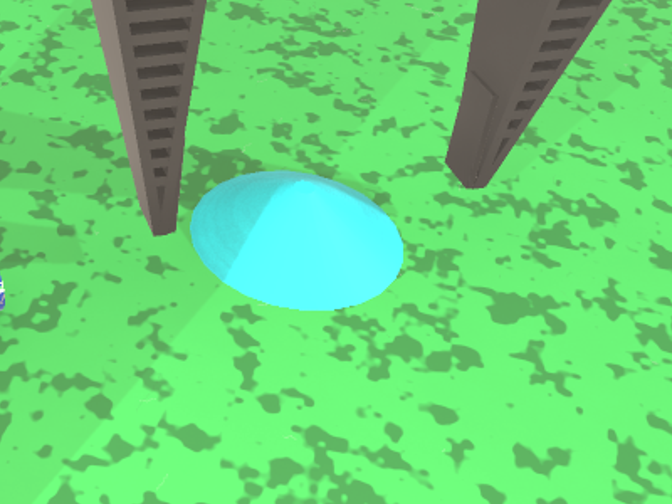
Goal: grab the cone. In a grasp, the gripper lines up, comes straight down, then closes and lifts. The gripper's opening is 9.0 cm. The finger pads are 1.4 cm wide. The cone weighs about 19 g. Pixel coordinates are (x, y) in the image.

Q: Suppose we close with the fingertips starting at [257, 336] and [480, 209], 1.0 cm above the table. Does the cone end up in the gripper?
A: No
